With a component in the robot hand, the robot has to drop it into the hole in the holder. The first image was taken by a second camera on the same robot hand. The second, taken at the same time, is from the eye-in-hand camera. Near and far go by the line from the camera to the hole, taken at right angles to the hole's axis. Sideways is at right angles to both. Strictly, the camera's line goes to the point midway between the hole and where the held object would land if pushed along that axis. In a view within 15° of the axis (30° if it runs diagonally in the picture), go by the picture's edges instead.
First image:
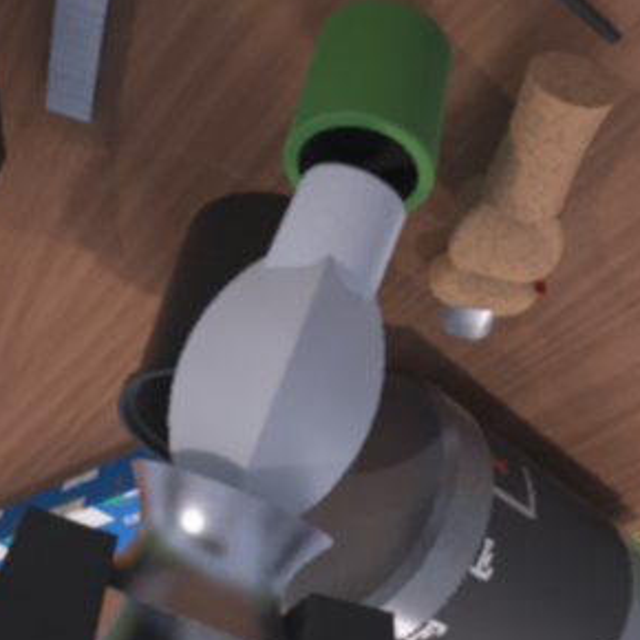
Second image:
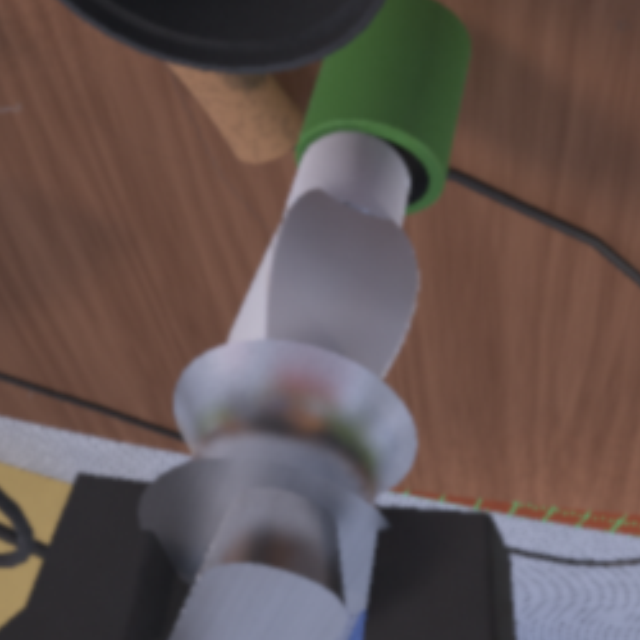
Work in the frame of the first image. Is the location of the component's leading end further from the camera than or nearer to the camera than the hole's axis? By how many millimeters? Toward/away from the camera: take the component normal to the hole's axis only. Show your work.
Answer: The first image: tip at [355, 195], hole at [357, 171]
The second image: tip at [355, 175], hole at [368, 172]
Let g be the gap along the axis, d the offset away from the first image's camera, and s the offset to the right in the first image
s ≈ 0.3 mm
In the first image it looks 3.0 mm out along the axis: 0.73 g + 0.68 d = 3.0
In the second image it looks 0.8 mm out along the axis: 0.81 g - 0.47 d + 0.35 s = 0.8
Solving: g = 2.1 mm, d = 2.2 mm
=> 2.2 mm further
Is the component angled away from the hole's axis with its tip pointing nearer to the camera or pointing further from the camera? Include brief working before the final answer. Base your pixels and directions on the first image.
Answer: If it were straight, the component would be seen about 48° from end-on
It's seen about 63° from end-on
Its tail end leans 63 - 48 = 15° further from the camera, so its tip points nearer to the camera
=> nearer
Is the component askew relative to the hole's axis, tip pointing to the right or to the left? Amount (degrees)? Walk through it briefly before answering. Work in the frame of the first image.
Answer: Tip at [355, 195]
50 mm back along its center line: [205, 575]
If it were straight, that would be at [286, 573]
The difference has a component of 84.7 px to the left
At about 9.68 px/mm, that's 84.7 / 9.68 = 8.8 mm
Its tail end leans asin(8.8 / 50) = 10° that way, so its tip points to the right
=> 10° right
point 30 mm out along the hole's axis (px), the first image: [317, 373]
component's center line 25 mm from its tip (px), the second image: [320, 313]
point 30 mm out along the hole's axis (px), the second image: [320, 385]
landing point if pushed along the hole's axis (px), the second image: [358, 162]
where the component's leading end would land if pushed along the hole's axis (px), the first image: [357, 183]
